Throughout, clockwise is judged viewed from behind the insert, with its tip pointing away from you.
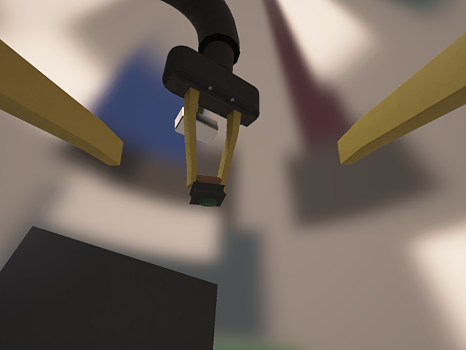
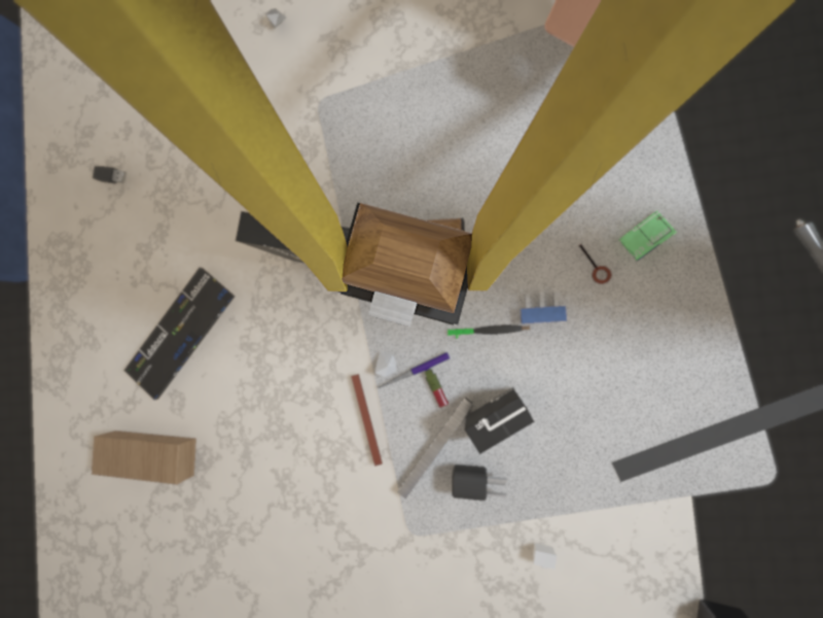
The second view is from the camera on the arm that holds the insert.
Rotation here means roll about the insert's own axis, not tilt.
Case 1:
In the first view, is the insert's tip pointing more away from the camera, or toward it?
toward
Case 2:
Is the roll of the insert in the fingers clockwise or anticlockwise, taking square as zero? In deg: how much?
16° clockwise
